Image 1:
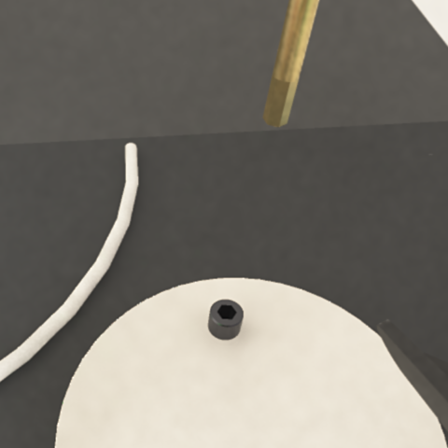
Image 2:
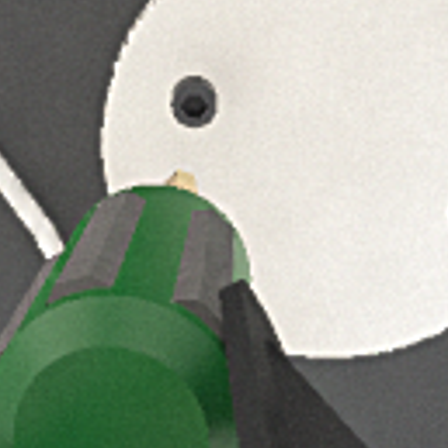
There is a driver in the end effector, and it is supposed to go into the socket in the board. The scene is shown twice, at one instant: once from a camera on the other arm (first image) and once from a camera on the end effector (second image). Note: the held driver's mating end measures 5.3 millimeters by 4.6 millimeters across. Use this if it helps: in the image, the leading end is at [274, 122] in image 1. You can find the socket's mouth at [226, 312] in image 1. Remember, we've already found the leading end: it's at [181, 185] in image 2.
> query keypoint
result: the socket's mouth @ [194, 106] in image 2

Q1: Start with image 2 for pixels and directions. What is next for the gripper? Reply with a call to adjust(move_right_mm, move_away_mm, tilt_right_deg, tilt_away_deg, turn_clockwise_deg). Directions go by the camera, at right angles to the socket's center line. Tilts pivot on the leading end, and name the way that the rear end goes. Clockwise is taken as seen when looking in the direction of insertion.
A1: adjust(2.5, 5.7, 4, 6, -17)
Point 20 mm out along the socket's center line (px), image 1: [235, 268]
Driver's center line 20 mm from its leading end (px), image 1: [298, 24]
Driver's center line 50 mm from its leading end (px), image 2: [149, 300]
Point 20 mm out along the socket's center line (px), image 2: [195, 135]
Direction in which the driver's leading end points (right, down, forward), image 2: [0.11, -0.07, 0.99]
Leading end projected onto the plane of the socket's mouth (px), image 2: [181, 81]
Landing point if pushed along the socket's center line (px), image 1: [237, 297]

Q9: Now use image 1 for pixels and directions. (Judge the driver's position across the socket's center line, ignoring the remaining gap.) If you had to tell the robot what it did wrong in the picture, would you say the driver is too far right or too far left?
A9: I'd say it's too far right.

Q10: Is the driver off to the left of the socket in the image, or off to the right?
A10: It's off to the right.

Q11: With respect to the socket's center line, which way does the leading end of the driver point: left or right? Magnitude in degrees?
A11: Left, 2°
